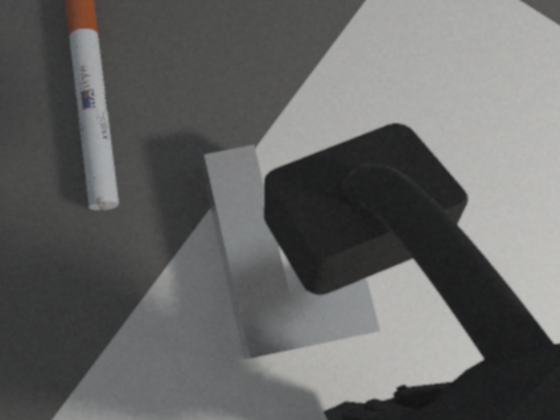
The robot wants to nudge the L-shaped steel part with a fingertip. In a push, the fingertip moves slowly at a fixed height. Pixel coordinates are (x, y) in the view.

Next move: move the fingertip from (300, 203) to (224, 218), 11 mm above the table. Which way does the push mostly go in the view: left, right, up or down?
left

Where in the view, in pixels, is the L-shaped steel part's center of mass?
(270, 269)

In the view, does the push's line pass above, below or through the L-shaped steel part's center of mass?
Above it

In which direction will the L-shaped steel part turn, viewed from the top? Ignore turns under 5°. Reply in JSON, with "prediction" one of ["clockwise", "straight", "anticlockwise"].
{"prediction": "anticlockwise"}
